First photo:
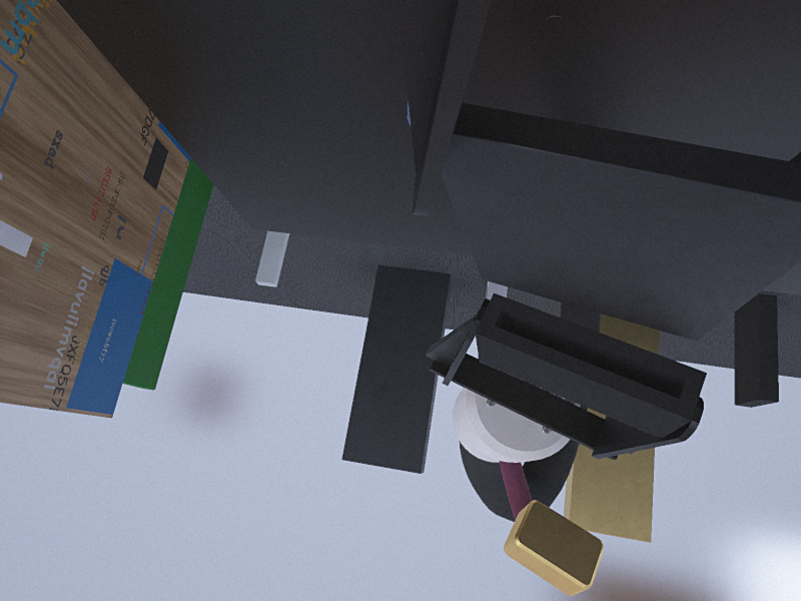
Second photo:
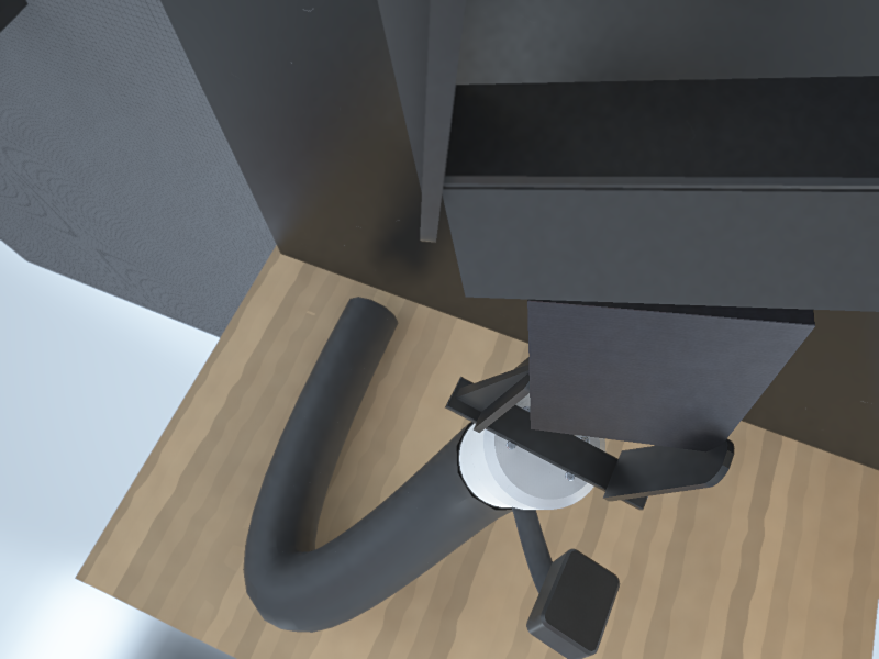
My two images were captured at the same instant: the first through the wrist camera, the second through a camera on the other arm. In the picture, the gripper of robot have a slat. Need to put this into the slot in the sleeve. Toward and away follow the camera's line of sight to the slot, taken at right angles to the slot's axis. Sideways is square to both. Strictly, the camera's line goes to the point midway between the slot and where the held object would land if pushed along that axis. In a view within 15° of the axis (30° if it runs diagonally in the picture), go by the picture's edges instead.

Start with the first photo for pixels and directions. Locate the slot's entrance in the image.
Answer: [585, 351]
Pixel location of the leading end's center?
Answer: [585, 299]
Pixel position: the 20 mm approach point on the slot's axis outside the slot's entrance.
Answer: [593, 334]
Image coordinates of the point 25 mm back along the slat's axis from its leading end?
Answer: [590, 276]
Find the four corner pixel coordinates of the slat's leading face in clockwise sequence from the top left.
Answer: [487, 262], [702, 321], [696, 341], [481, 279]
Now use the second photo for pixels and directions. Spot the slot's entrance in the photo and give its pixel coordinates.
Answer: [666, 262]
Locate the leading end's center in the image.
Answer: [664, 301]
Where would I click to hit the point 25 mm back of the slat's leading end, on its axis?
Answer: [649, 348]
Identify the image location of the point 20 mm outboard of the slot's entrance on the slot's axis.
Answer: [648, 302]
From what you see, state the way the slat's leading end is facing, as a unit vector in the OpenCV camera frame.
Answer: [-0.14, -0.50, -0.86]
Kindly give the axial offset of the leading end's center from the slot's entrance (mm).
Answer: 32.1
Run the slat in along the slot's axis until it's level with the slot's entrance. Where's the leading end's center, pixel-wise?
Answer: [697, 238]
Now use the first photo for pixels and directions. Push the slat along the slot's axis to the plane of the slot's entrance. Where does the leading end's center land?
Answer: [574, 332]
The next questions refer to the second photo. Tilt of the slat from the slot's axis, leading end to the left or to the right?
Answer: Left
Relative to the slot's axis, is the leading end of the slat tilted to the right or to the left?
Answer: Left
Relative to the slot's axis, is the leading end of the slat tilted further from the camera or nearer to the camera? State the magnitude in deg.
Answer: 7° further
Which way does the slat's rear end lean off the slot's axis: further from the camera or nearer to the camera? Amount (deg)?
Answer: 7° nearer
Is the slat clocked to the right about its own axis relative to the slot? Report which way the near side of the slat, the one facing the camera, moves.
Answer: No
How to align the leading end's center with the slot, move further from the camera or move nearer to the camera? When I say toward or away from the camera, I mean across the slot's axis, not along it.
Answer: Nearer
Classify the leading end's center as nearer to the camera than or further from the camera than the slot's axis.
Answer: Further
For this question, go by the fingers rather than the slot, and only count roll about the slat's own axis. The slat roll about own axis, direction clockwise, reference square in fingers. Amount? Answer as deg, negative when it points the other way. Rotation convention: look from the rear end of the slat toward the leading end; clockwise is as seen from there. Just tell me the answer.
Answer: +15
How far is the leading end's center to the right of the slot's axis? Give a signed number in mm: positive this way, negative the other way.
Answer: +3.4
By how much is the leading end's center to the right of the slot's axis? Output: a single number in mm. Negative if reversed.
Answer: +3.4
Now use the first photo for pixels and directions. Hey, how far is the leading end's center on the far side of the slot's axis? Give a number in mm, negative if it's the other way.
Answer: +5.9
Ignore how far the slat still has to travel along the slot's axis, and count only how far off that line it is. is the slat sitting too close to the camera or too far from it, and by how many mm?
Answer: too far from the camera, 5.9 mm
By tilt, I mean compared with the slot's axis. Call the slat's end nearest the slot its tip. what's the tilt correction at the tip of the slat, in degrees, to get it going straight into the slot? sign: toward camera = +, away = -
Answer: +8°
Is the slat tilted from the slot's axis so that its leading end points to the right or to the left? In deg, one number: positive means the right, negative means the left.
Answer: +1
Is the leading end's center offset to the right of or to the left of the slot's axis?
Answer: Left
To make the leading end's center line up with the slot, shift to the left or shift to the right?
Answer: Right
